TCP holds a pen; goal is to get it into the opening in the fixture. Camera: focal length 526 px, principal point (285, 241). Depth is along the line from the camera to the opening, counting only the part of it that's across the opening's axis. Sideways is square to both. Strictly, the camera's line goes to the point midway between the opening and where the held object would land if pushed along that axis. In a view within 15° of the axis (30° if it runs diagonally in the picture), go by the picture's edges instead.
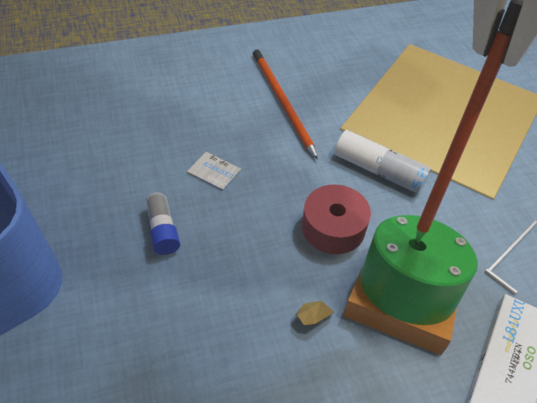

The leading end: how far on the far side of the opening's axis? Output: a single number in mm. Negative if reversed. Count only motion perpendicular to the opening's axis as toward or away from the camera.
-3.4

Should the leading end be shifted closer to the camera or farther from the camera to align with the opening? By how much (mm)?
3.4 mm farther

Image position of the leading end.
(415, 245)

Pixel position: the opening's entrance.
(417, 244)

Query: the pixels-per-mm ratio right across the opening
1.7

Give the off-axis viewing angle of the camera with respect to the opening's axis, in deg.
54

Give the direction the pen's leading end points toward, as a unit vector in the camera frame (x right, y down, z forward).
[-0.16, 0.75, 0.64]

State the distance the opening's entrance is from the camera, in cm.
32.3 cm

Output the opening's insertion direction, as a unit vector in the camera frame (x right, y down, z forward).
[-0.16, 0.75, 0.64]

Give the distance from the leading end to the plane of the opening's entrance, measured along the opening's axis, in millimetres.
1.2

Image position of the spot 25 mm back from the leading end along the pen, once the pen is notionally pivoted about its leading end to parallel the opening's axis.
(429, 212)

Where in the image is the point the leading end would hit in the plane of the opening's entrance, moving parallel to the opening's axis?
(414, 247)
